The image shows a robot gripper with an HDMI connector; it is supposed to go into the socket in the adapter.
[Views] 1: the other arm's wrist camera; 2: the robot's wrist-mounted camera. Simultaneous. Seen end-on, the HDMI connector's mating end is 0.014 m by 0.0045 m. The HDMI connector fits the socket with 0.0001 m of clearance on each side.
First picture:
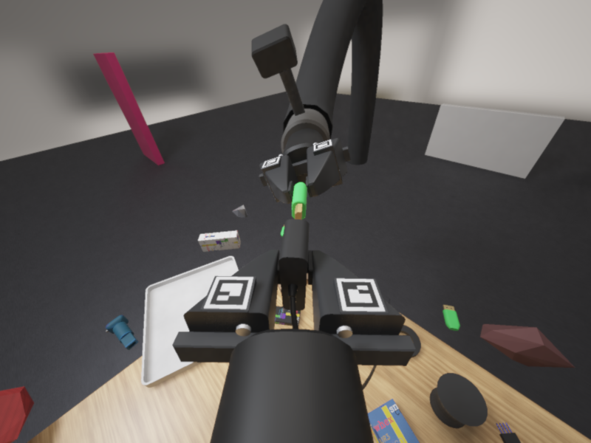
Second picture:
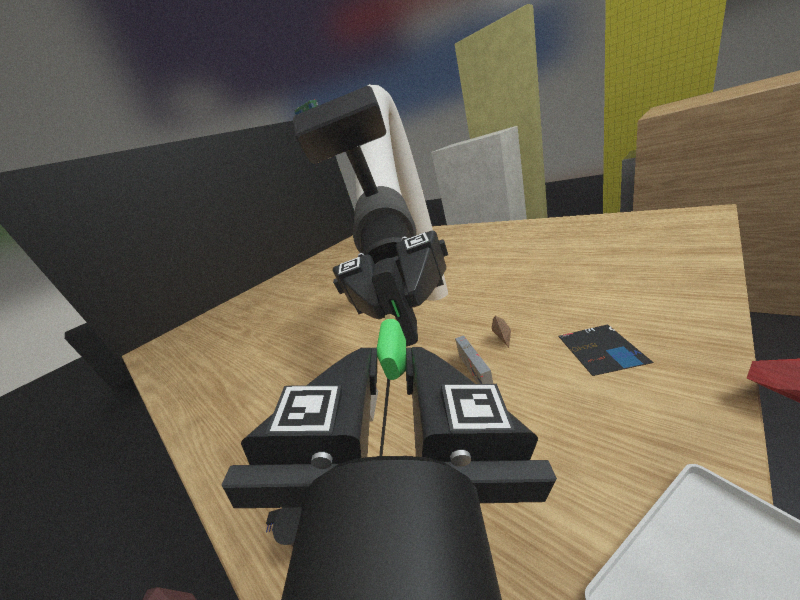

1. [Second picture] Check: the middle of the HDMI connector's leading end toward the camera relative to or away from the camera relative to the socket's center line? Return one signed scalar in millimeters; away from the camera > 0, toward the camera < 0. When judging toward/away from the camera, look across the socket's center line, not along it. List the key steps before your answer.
The second picture: tip at [393, 325], socket at [395, 309]
The first picture: tip at [298, 220], socket at [296, 248]
Let g be the gap along the axis, d the offset away from the second picture's camera, and s the offset to the right in the second picture
s ≈ -0.2 mm
In the second picture it looks 8.3 mm out along the axis: 0.43 g + 0.9 d = 8.3
In the first picture it looks 18.8 mm out along the axis: 0.77 g - 0.57 d - 0.29 s = 18.8
Solving: g = 23.0 mm, d = -1.8 mm
Answer: -1.8
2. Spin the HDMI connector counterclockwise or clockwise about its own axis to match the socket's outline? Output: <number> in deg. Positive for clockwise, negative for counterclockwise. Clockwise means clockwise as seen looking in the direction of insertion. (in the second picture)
0
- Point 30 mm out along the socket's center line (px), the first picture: [299, 215]
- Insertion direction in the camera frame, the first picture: [-0.07, 0.68, -0.73]
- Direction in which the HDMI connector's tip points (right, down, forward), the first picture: [-0.07, 0.68, -0.73]
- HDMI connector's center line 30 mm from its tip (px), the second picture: [391, 359]
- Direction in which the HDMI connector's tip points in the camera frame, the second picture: [0.02, -0.40, 0.92]
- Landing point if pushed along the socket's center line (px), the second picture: [395, 306]
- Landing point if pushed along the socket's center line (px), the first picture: [295, 246]
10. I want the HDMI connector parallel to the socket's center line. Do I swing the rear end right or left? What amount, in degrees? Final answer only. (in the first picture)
0 degrees
